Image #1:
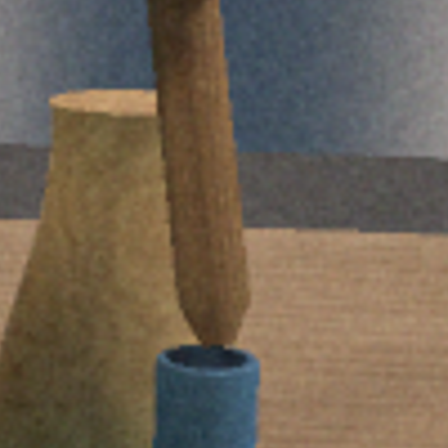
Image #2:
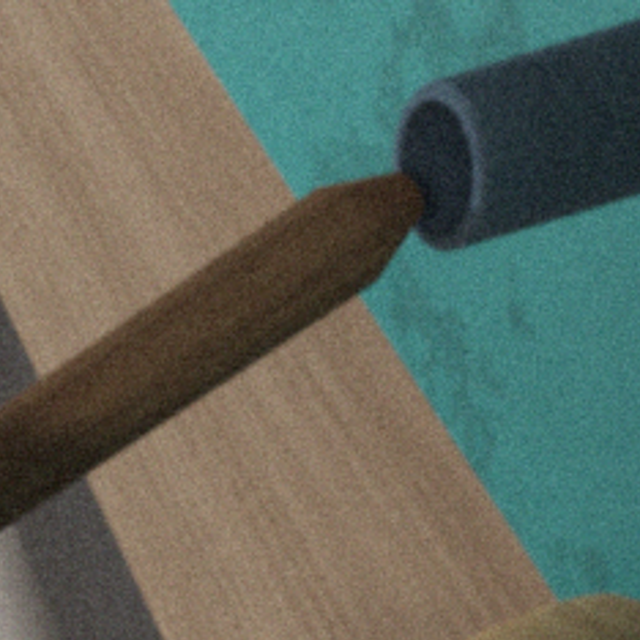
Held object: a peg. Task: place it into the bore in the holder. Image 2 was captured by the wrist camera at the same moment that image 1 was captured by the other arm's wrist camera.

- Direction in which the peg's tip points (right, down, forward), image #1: [0.09, 0.99, -0.14]
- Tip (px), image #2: x=407, y=193
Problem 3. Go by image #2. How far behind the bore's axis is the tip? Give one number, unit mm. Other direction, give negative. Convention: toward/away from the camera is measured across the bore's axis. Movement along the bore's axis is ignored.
3.1
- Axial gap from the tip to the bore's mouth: 0.9 mm
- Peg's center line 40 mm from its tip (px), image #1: x=189, y=64
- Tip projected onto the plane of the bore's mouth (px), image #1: x=218, y=352
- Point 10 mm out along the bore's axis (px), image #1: x=210, y=287
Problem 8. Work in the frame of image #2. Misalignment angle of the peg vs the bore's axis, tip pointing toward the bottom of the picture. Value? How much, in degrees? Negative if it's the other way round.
-19
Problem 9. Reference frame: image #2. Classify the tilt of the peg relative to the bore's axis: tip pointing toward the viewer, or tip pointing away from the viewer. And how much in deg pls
Toward, 6°
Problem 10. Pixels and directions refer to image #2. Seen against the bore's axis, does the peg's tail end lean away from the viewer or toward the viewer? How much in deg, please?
Away, 6°
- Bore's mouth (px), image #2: x=434, y=170
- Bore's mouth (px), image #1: x=207, y=357
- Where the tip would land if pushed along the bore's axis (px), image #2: x=417, y=190
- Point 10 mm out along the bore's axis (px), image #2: x=323, y=203
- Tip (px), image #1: x=218, y=345
